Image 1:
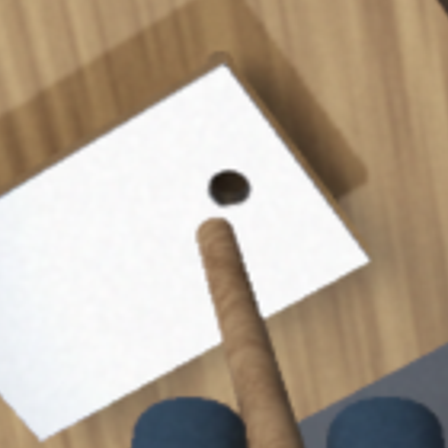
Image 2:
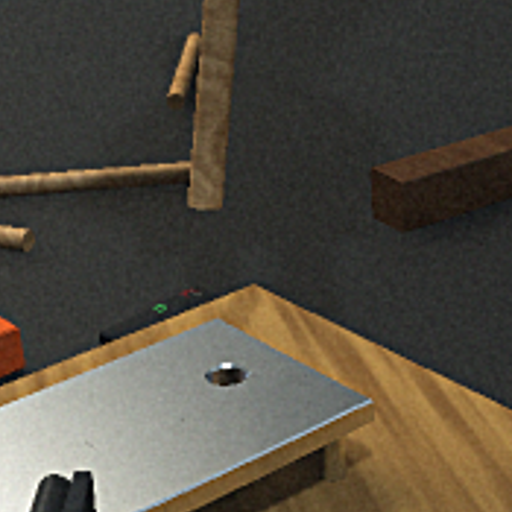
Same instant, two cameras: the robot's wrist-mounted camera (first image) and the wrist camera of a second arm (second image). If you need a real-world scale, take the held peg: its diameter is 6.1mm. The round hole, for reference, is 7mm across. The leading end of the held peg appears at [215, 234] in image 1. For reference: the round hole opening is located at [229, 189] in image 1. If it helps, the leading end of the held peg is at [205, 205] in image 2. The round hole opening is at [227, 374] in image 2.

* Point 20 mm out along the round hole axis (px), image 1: [224, 256]
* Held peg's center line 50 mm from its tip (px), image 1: [270, 425]
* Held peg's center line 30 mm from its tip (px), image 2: [218, 37]
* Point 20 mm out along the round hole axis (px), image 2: [217, 274]
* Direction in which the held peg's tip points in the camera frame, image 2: [-0.08, 0.96, 0.27]
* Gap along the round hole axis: 29.1 mm
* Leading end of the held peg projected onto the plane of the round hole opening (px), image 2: [219, 349]
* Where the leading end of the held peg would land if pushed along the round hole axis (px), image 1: [223, 138]

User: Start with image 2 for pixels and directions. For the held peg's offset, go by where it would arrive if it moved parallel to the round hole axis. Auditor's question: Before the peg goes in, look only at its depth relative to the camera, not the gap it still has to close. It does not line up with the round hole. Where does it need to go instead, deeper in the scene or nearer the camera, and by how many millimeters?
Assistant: Nearer the camera, 9.7 mm

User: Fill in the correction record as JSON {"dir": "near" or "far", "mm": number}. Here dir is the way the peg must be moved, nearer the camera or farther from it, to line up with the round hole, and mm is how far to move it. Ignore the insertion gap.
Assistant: {"dir": "near", "mm": 9.7}

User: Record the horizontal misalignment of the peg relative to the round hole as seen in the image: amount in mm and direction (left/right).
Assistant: 1.0 mm left

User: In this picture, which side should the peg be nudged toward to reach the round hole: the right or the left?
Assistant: It should be nudged toward the right.

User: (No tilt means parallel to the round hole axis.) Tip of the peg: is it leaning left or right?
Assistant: Left.

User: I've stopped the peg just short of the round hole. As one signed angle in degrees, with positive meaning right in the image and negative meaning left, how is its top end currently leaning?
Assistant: 10°

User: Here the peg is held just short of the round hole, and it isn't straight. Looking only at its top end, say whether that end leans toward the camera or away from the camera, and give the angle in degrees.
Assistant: Away from the camera, 7°

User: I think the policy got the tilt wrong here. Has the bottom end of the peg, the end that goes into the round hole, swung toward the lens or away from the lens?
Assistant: toward

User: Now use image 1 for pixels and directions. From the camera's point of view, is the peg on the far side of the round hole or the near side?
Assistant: The near side
